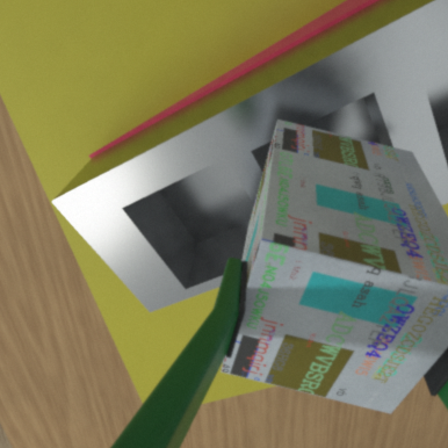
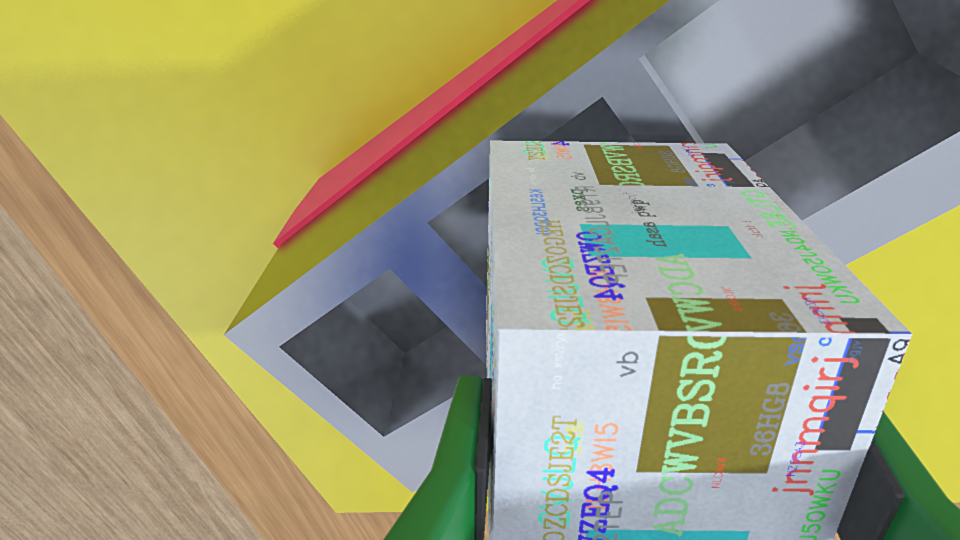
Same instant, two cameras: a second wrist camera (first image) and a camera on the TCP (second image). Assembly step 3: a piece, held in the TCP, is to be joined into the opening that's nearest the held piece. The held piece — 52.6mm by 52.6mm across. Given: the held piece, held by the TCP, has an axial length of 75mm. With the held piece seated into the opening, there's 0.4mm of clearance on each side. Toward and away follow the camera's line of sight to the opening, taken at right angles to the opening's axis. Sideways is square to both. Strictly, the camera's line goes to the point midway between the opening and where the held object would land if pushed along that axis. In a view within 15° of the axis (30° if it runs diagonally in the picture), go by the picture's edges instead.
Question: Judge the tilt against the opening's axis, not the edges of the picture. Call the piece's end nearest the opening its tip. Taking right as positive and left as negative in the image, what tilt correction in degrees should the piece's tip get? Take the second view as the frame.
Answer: 4°
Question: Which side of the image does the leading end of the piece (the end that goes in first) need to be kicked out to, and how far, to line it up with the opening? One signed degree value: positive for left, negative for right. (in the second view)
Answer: -4°
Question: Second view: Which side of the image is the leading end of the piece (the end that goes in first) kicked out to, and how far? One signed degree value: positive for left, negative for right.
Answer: 4°
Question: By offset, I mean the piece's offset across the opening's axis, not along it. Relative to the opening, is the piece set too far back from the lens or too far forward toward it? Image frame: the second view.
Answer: Too far forward toward the lens, 2.9 mm.
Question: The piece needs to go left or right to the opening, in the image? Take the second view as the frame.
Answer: Left
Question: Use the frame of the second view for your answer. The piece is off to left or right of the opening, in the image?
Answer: Right
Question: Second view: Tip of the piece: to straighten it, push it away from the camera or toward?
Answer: Toward
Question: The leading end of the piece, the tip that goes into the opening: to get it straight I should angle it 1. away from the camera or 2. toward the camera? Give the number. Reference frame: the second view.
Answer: 2
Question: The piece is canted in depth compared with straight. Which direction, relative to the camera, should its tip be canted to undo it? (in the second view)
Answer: Toward the camera
